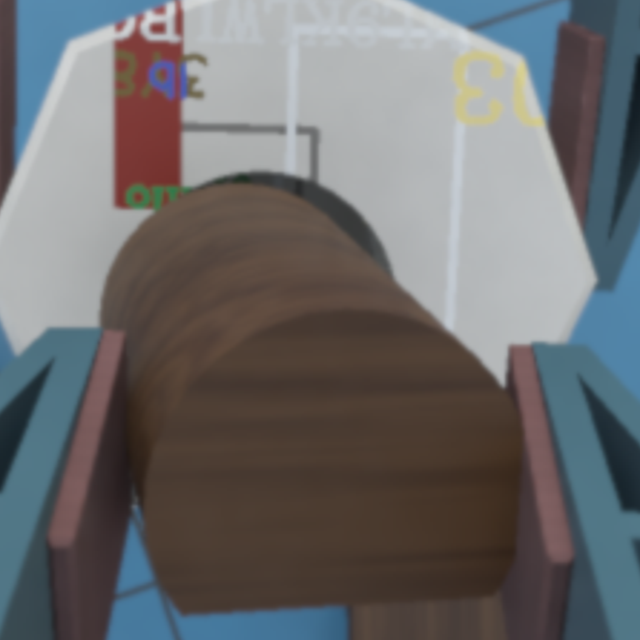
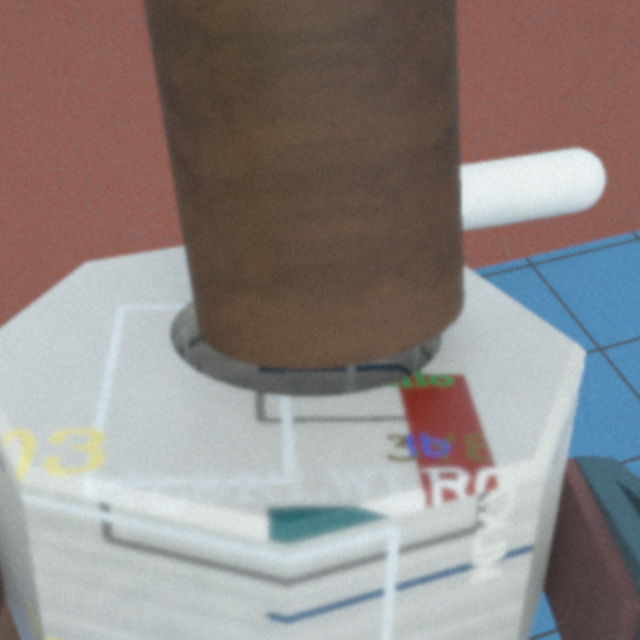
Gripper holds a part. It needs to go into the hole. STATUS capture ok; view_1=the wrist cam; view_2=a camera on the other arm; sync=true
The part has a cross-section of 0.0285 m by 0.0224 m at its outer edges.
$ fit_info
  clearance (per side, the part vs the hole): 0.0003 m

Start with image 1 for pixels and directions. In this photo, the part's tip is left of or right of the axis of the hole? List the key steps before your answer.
Tip at (236, 319), hole at (260, 309)
Gap along the axis ≈ 2.1 mm
Pushed straight in, it lands at (236, 315)
Its miss has a component of 24.2 px left
Scale that way ≈ 9.49 px/mm
Offset = 24.2 / 9.49 = 2.6 mm
Answer: left
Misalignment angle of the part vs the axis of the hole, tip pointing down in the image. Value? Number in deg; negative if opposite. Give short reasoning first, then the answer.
Tip at (236, 319)
50 mm back along its center line: (327, 476)
If it were straight, that would be at (249, 452)
The difference has a component of 27.6 px down in the image
At about 12.85 px/mm, that's 27.6 / 12.85 = 2.1 mm
Its back end leans asin(2.1 / 50) = 2° that way, so its tip points up in the image
Answer: -2
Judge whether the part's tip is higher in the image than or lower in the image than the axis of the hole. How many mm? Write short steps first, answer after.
Tip at (236, 319), hole at (260, 309)
Gap along the axis ≈ 2.1 mm
Pushed straight in, it lands at (236, 315)
Its miss has a component of 6.0 px down in the image
Scale that way ≈ 9.32 px/mm
Offset = 6.0 / 9.32 = 0.6 mm
Answer: lower, 0.6 mm
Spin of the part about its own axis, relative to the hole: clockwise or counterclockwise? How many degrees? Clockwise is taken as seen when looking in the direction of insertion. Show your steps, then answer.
Across its tip, its midline runs from (99, 323) to (369, 315)
Matched to the hole, that would run from (99, 320) to (369, 318)
So it's rolled about 1° counterclockwise
Answer: counterclockwise, 1°
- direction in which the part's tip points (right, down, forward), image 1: [-0.19, -0.28, 0.94]
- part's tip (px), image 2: (329, 308)
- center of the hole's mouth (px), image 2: (305, 329)
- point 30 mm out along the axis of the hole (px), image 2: (311, 33)
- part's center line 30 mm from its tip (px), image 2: (300, 7)
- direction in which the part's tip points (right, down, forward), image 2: [0.12, 0.83, 0.54]
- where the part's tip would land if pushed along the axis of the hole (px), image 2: (328, 326)
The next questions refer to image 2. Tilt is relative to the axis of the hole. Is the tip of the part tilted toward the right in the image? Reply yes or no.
yes
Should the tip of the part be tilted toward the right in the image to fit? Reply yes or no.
no
